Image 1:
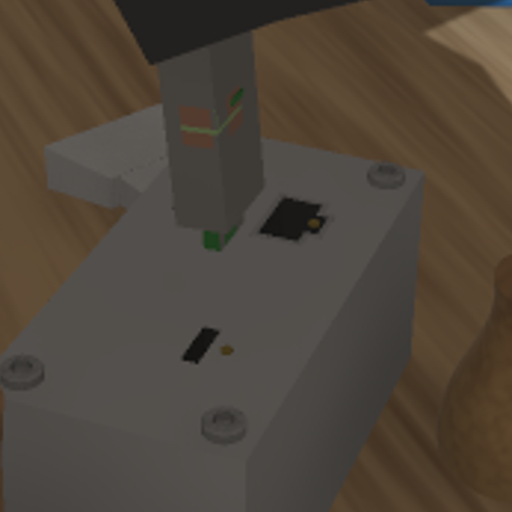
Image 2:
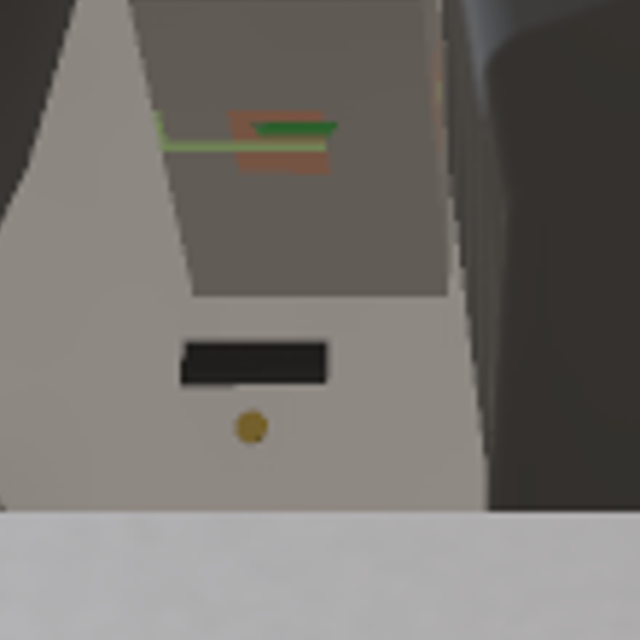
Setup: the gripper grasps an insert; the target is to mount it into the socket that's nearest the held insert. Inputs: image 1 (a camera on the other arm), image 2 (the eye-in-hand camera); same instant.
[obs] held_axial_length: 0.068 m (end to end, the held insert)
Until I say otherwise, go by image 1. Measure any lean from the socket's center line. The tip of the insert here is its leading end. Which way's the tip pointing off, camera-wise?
Toward the camera.
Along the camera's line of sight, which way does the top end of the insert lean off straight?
Away from the camera
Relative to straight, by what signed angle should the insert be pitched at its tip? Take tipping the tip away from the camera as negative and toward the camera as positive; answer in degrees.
-2.4°
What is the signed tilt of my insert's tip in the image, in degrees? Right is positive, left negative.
4.5°
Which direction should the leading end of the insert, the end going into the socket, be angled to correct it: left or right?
left
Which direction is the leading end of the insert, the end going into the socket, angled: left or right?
right
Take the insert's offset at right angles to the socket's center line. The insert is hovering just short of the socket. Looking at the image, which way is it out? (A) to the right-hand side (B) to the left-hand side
A
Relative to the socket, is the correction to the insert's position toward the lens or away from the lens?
Toward the lens
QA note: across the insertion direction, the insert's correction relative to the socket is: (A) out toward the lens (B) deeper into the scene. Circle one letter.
A
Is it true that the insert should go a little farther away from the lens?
No
